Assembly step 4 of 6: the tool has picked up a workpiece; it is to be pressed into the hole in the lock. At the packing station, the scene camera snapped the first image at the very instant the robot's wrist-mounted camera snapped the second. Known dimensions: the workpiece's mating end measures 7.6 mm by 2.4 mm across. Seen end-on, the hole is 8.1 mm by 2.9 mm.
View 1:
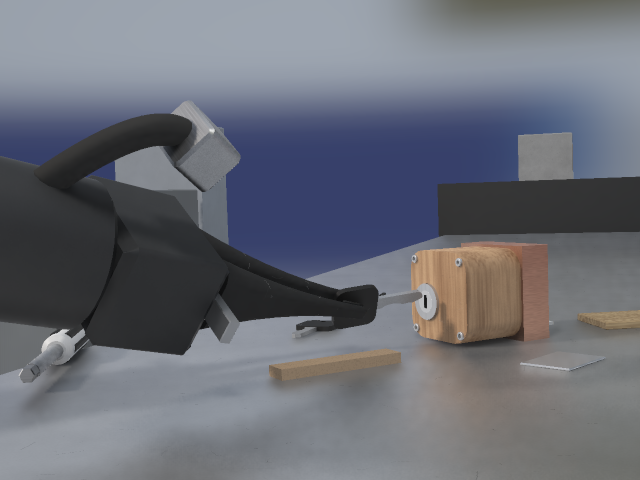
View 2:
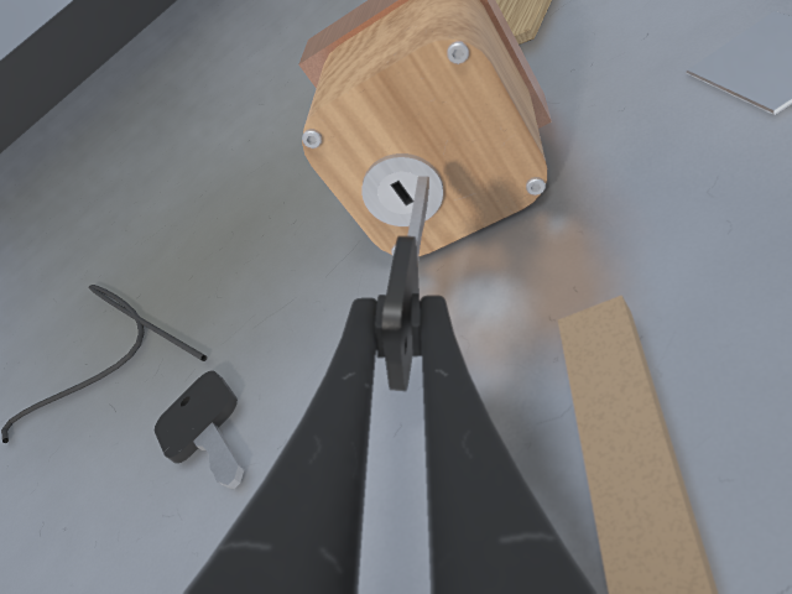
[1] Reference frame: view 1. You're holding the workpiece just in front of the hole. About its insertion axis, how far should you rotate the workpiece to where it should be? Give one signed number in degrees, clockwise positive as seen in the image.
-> -30°
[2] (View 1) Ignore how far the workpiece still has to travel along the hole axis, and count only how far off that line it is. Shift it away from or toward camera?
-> Away
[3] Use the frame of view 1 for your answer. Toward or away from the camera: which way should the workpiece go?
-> Away from the camera
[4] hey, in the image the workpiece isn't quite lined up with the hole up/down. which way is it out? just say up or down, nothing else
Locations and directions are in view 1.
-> up
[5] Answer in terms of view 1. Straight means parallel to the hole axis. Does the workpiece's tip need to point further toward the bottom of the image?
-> Yes
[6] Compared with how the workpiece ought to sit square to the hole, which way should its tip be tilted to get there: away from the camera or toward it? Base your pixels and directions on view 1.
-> Away from the camera
